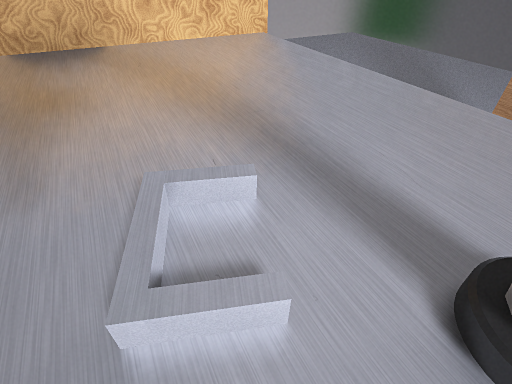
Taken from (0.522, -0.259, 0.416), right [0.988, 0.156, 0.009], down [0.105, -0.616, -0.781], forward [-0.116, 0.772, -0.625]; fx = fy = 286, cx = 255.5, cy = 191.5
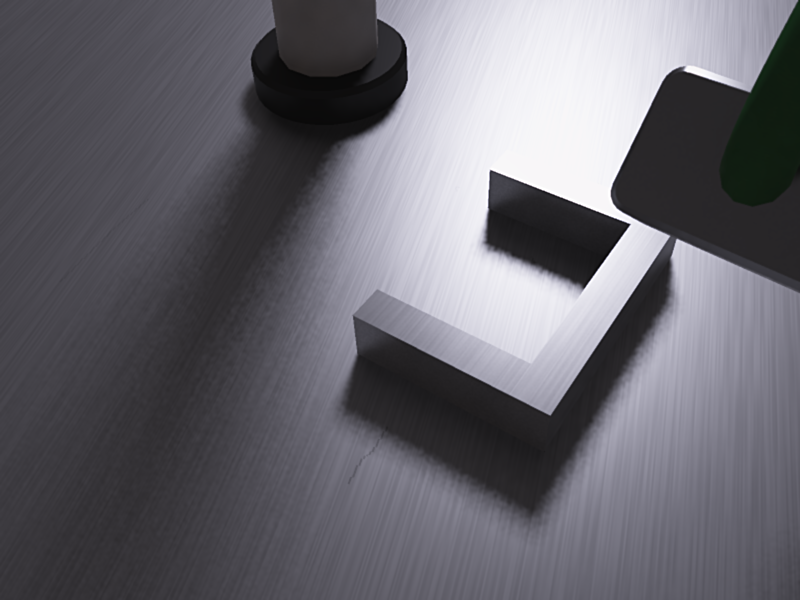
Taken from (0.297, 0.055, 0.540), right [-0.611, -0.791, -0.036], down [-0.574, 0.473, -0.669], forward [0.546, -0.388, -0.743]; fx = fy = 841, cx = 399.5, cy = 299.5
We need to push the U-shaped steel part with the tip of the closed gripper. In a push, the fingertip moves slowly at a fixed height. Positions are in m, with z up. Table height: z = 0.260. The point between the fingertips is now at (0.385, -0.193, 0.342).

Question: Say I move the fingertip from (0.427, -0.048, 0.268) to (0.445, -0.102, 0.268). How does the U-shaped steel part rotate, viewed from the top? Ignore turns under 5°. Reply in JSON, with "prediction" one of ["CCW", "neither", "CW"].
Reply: {"prediction": "neither"}

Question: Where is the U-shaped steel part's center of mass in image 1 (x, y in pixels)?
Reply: (184, 236)
